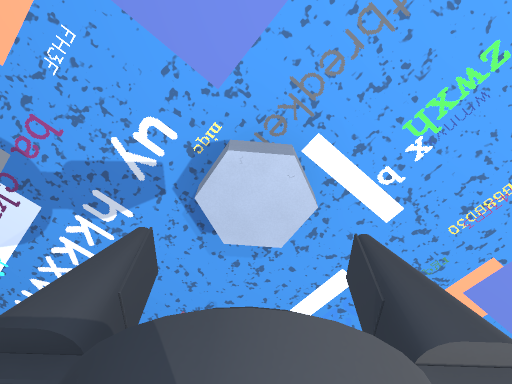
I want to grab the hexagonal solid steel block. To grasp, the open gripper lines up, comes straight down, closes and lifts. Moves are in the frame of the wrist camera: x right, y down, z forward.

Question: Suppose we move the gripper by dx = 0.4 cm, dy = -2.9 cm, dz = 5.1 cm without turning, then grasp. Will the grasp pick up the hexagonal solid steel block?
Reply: No

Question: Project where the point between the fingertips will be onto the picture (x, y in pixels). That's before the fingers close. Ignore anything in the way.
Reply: [263, 171]

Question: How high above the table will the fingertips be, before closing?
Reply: 2.2 cm
